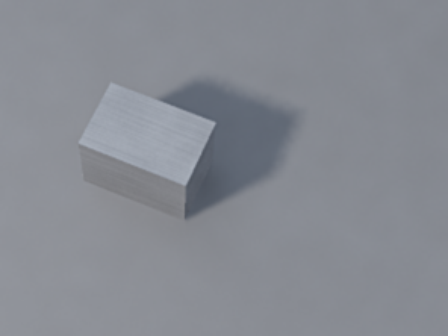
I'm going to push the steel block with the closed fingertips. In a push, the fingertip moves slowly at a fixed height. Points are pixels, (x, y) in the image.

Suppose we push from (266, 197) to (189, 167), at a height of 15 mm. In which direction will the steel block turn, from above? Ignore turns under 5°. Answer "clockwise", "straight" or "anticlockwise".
straight

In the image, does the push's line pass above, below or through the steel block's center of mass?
Through it

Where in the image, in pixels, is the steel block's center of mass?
(147, 152)

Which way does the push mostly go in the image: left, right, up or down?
left
